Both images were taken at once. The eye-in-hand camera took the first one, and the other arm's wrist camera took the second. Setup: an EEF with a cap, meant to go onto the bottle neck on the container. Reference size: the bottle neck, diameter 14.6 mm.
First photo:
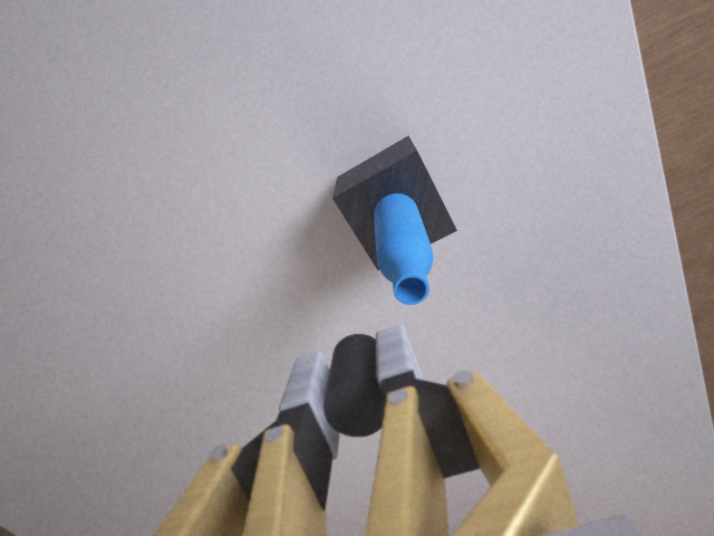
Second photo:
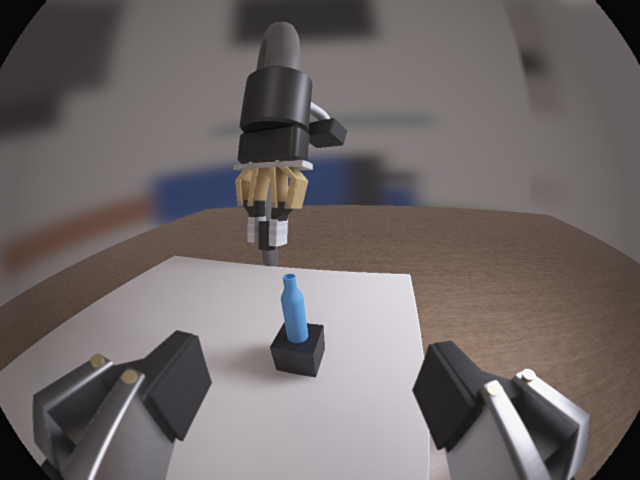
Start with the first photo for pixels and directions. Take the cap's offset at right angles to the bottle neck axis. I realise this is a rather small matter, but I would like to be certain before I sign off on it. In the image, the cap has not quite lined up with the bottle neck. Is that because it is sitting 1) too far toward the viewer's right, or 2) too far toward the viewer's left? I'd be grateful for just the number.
2

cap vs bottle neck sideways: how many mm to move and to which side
21.9 mm, right

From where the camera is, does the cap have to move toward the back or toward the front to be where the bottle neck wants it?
front

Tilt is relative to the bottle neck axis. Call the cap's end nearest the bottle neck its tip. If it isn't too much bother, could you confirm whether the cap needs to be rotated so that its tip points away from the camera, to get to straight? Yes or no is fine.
No

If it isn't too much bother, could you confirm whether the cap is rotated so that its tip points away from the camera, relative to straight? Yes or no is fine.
Yes

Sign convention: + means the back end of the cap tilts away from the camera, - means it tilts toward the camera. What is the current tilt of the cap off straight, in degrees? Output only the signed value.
-11
